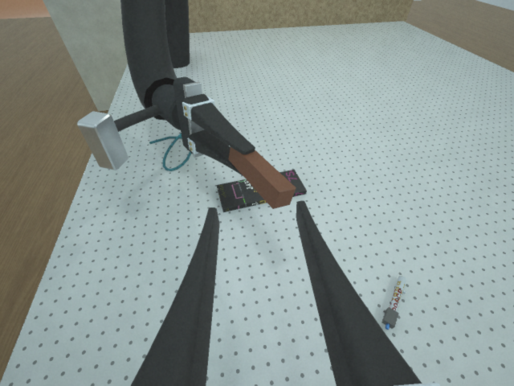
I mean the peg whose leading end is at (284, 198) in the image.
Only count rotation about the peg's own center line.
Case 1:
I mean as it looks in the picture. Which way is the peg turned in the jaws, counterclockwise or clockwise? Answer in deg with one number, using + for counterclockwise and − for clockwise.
-10
